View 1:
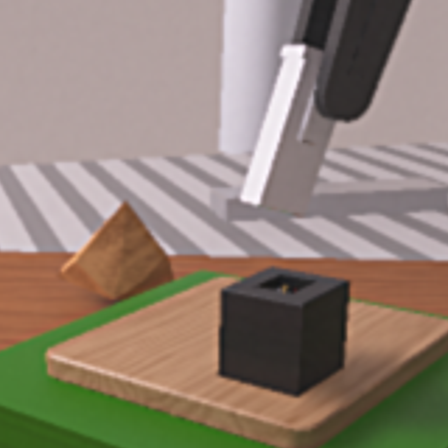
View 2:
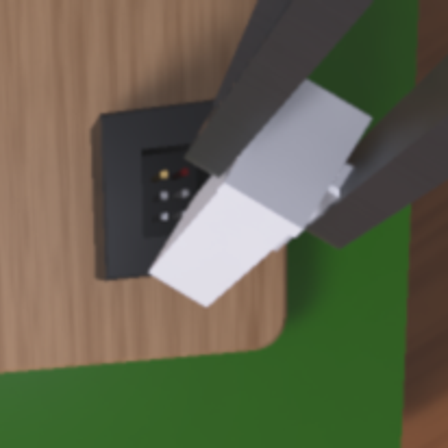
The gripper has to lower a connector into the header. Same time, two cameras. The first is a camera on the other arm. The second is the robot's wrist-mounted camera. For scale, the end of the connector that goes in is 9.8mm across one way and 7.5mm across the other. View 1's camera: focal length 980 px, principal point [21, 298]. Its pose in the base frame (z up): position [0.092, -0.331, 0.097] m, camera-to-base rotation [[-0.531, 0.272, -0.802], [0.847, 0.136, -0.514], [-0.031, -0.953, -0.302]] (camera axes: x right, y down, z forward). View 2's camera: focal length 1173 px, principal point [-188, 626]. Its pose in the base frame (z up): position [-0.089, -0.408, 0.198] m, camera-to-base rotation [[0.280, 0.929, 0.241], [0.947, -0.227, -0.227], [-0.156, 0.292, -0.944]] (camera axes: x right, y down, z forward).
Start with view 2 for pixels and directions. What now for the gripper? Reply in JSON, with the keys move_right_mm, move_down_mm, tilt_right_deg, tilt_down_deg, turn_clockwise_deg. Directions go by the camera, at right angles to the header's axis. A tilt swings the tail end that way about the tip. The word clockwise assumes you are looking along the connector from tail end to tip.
{"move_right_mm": -1.0, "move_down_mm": -7.5, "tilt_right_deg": -7, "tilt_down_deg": 17, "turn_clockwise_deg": -36}

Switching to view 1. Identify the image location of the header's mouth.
[286, 283]

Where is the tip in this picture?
[271, 208]

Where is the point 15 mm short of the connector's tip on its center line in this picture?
[297, 129]

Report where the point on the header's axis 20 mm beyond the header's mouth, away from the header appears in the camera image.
[291, 183]

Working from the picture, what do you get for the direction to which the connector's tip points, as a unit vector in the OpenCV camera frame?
[-0.26, 0.95, 0.19]

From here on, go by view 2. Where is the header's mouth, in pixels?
[176, 190]

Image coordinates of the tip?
[199, 253]

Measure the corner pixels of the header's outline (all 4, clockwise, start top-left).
[141, 149], [210, 141], [211, 231], [143, 238]

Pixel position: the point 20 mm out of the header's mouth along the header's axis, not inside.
[201, 179]

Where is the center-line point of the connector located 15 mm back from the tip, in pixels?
[244, 206]

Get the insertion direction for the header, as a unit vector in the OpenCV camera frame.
[0.16, -0.29, 0.94]

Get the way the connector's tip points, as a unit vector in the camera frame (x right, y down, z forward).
[0.04, -0.01, 1.00]

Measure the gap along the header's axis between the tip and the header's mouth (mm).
16.4

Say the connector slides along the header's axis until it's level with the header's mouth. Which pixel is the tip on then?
[179, 254]

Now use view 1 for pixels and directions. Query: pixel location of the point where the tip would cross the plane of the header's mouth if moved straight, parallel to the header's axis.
[267, 293]
